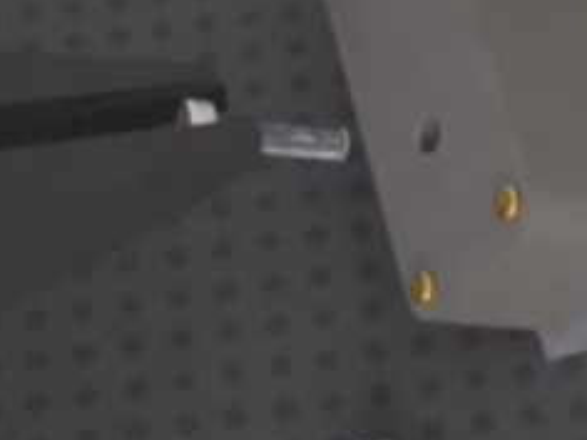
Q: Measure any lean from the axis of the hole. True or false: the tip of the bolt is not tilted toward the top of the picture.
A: False
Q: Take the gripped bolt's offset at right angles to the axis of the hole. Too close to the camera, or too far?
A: Too far.
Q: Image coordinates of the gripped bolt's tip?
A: [343, 145]
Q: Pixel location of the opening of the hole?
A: [427, 134]
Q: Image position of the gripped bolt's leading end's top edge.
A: [344, 130]
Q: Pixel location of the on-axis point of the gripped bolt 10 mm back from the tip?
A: [283, 139]
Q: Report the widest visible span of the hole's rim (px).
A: 37 px
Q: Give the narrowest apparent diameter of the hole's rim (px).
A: 21 px
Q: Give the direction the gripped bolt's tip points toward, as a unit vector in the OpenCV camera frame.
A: [0.85, 0.05, 0.52]
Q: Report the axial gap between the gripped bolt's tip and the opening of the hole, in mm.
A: 13 mm
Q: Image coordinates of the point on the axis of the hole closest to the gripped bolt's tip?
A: [361, 124]
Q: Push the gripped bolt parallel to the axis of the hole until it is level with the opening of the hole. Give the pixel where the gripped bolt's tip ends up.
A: [408, 155]
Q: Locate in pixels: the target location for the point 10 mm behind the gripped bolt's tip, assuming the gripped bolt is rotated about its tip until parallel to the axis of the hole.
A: [288, 137]
